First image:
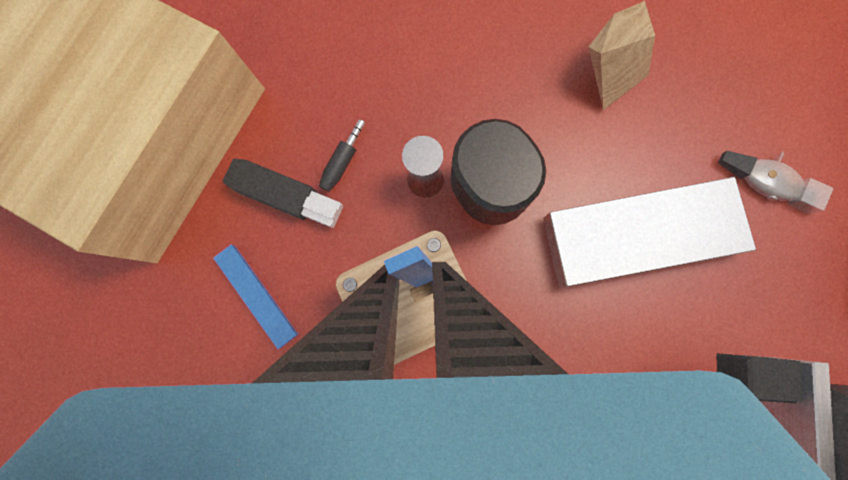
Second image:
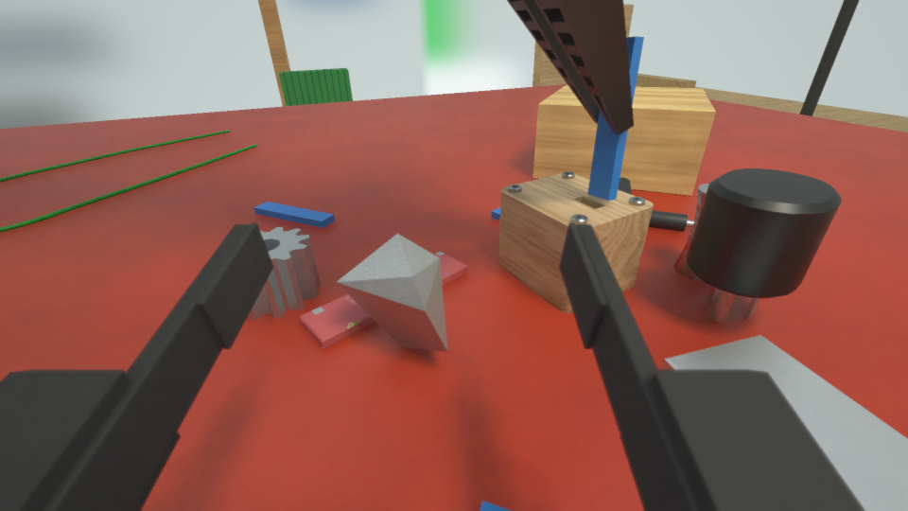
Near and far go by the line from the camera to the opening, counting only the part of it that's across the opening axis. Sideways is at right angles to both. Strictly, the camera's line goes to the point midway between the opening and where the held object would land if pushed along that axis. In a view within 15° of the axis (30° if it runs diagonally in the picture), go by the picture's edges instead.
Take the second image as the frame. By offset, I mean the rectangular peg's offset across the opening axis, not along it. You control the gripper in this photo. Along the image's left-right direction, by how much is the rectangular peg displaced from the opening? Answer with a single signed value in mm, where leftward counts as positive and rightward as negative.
-4.3 mm
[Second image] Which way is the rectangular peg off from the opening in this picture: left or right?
right
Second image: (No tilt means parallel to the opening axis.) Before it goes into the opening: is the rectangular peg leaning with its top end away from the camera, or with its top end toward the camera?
away
